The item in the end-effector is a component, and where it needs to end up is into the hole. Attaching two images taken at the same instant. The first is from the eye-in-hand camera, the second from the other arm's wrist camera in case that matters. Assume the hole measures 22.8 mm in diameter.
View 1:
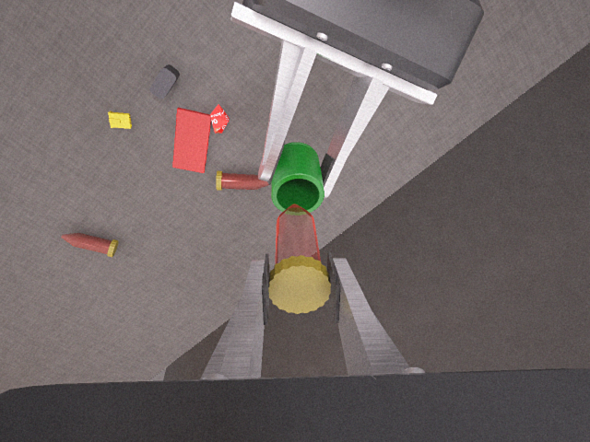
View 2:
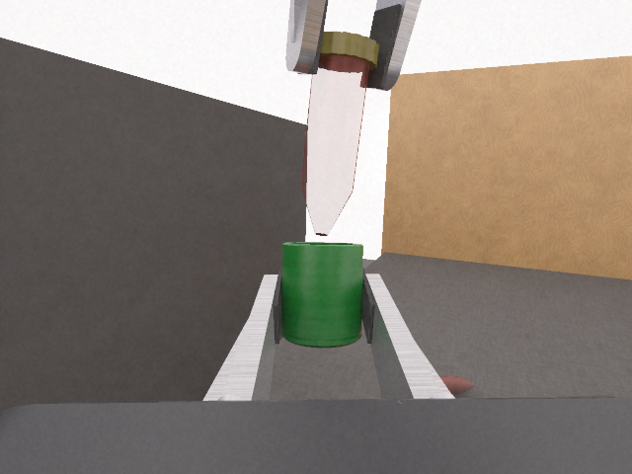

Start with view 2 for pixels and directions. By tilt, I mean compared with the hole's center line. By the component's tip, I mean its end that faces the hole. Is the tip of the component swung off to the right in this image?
No.
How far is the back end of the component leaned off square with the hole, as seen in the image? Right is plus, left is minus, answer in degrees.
6°
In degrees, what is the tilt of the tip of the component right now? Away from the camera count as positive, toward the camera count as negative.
+11°
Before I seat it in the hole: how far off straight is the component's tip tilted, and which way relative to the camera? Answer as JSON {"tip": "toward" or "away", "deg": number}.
{"tip": "away", "deg": 11}
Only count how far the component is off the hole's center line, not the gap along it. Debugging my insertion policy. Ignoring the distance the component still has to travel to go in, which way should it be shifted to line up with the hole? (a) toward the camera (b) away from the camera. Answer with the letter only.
a
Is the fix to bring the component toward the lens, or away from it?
Toward the lens, 6 mm.
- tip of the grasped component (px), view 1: [294, 207]
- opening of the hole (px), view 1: [298, 196]
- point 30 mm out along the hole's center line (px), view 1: [301, 236]
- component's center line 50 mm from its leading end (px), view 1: [298, 266]
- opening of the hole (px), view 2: [322, 243]
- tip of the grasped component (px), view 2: [321, 234]
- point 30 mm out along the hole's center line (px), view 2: [324, 157]
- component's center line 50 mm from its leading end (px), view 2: [338, 90]
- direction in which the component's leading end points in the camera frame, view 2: [-0.11, 0.97, 0.21]
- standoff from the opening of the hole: 3 mm
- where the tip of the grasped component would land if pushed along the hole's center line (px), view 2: [321, 242]
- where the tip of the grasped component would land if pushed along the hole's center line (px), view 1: [294, 204]
